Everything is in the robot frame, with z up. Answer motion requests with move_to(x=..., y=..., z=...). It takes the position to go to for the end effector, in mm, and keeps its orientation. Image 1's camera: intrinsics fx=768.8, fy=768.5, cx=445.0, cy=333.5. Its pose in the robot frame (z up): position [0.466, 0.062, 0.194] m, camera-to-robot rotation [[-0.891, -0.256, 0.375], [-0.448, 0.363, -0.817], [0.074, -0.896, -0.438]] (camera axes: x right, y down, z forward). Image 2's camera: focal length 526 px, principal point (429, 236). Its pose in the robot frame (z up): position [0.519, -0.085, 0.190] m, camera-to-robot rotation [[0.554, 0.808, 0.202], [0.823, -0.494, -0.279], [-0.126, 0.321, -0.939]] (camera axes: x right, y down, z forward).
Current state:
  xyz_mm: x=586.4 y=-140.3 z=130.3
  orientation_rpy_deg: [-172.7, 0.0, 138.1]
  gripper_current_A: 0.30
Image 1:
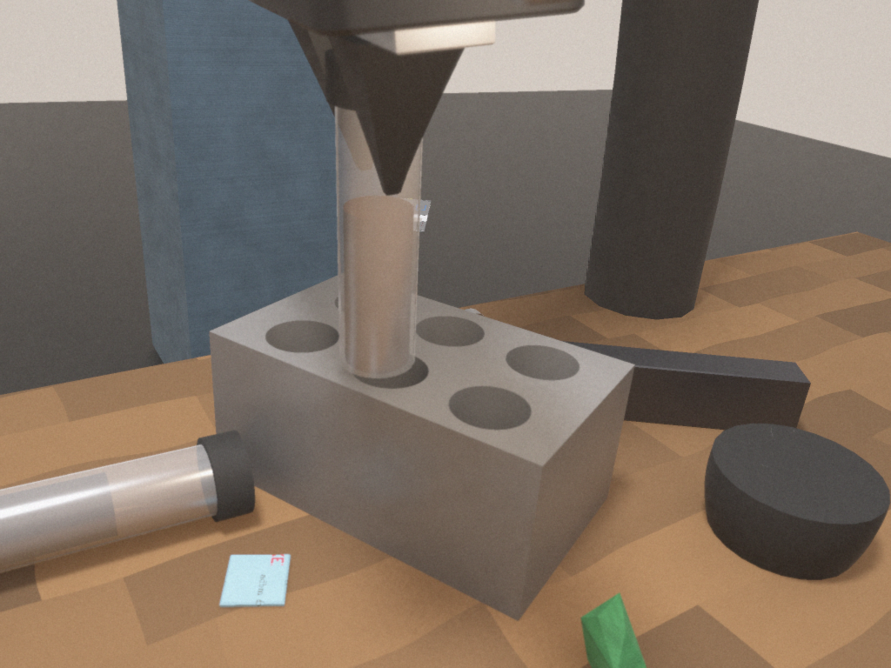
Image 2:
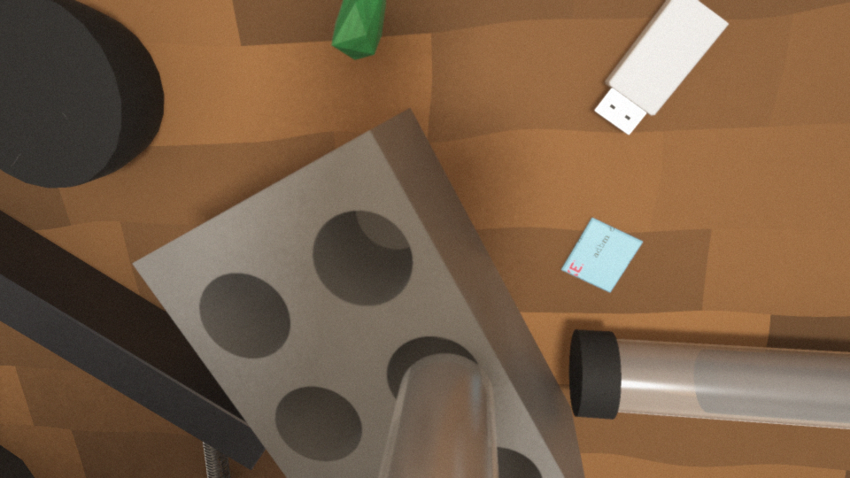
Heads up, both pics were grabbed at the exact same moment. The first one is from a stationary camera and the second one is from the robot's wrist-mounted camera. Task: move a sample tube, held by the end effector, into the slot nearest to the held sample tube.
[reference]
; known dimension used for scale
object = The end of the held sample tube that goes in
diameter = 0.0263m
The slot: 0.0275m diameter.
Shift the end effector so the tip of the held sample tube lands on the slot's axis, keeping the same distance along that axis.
move_to(x=582.1, y=-142.1, z=130.3)
